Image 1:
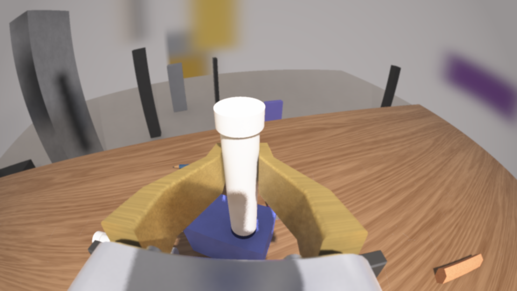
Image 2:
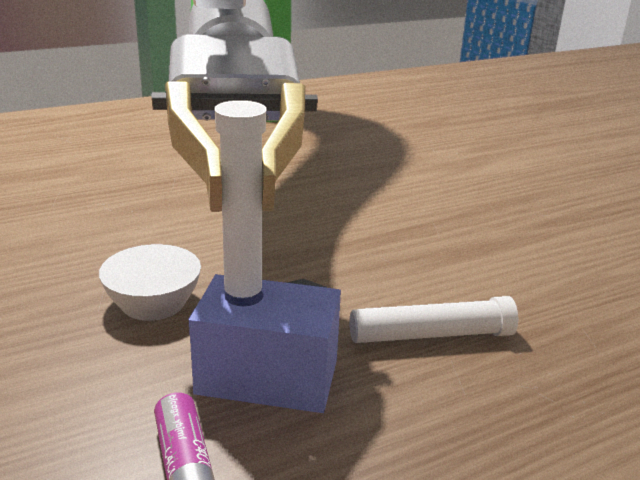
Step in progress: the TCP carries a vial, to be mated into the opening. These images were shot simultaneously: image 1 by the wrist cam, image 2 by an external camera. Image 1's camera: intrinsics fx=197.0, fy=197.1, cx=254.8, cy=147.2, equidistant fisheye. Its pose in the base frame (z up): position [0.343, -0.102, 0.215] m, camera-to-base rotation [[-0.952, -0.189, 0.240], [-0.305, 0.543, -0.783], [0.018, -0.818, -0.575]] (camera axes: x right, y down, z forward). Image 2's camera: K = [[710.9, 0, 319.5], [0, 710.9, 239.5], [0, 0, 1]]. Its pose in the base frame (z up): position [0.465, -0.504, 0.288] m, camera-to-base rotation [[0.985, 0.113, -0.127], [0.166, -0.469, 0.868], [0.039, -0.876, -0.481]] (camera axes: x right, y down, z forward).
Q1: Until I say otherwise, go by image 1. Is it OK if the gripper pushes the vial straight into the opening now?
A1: Yes. It's lined up and straight, so push it straight in.
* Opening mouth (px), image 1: (243, 228)
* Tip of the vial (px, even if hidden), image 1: (243, 225)
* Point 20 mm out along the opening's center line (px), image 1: (242, 214)
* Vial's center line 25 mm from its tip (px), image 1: (242, 207)
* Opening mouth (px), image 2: (243, 295)
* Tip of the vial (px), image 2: (243, 288)
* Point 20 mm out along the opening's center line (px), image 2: (243, 264)
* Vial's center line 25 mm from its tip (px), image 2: (242, 249)
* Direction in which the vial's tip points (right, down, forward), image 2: [-0.04, 0.88, 0.48]
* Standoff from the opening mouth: 4 mm
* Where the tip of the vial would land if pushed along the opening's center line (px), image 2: (243, 295)
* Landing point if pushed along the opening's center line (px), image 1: (243, 228)
